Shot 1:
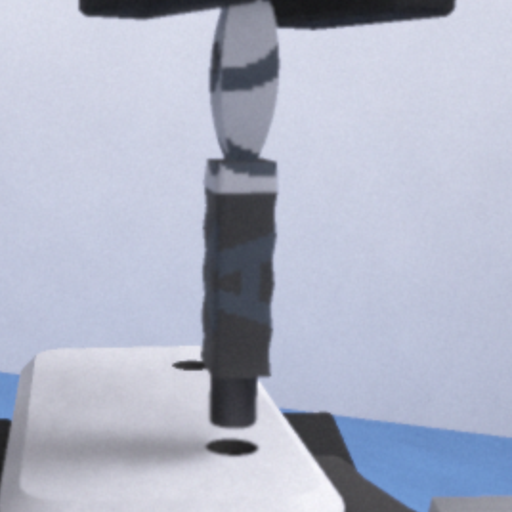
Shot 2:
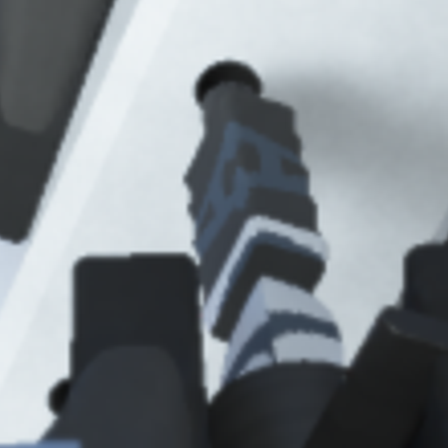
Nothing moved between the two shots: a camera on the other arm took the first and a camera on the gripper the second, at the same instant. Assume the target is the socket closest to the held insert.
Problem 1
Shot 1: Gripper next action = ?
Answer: It's lined up and straight, so push it straight in.
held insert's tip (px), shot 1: x=232, y=422
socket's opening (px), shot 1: x=232, y=447
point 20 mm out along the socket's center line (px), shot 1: x=238, y=239
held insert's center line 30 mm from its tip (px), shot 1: x=242, y=93
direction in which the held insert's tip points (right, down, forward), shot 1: [0.02, 0.95, 0.30]
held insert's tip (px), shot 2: x=231, y=107
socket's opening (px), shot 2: x=228, y=90
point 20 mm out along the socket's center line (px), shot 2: x=255, y=239
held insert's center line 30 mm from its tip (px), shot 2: x=277, y=353
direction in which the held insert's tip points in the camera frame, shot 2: [-0.03, -0.54, 0.84]
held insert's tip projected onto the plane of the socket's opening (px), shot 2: x=228, y=90
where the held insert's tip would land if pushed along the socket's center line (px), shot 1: x=231, y=447
